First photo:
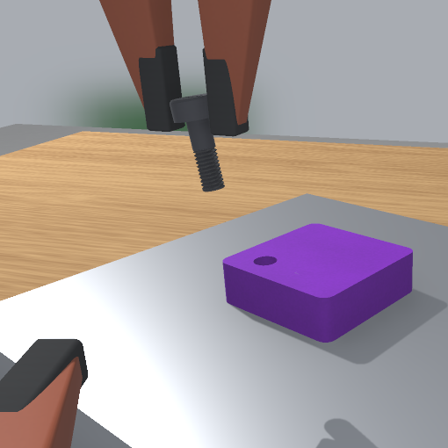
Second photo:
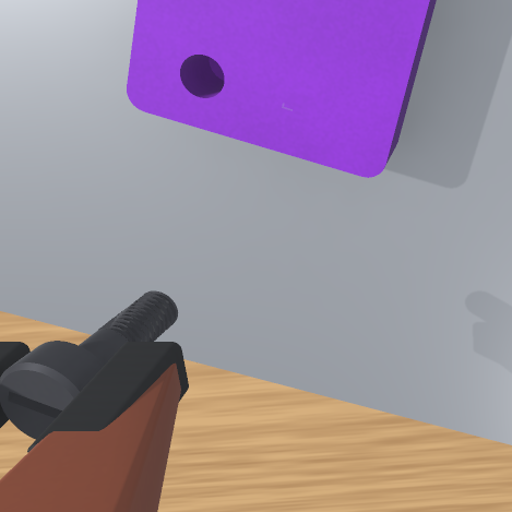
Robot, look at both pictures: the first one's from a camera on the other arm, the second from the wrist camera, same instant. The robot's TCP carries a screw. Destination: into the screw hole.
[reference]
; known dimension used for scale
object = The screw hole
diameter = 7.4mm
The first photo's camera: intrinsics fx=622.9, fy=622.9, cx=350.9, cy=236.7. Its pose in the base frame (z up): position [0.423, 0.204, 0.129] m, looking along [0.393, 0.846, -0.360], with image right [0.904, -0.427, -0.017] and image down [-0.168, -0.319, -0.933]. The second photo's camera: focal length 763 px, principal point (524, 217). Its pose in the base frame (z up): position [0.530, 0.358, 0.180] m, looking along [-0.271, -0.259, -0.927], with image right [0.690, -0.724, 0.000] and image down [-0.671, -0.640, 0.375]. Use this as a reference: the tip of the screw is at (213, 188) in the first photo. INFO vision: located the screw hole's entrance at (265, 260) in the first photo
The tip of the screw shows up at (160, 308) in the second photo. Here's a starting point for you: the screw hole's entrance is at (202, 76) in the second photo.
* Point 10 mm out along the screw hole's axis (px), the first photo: (263, 231)
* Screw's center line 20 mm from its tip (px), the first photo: (195, 111)
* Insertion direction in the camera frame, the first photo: [0.02, 0.93, 0.36]
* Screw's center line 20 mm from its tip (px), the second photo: (61, 389)
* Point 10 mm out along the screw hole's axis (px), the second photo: (177, 89)
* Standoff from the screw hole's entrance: 31 mm
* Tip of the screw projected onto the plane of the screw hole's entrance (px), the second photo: (236, 224)
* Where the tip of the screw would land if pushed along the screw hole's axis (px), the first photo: (224, 298)
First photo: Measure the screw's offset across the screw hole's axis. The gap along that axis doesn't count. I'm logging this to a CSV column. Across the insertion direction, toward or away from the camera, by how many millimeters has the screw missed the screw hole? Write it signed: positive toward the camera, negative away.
24
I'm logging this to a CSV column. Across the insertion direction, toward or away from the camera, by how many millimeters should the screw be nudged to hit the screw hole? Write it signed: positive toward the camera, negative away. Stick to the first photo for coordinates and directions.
-24
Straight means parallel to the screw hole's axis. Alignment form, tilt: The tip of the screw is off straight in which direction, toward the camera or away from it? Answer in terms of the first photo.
The tip is off straight by 4° toward the camera.
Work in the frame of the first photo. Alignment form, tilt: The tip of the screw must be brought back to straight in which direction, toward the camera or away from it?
The tip must be brought back 4° away from the camera.
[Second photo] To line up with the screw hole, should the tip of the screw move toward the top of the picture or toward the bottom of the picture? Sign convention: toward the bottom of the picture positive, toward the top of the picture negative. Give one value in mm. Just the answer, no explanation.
-27
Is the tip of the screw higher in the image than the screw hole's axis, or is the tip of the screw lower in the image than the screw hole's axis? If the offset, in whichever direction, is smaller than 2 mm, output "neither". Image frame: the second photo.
Lower
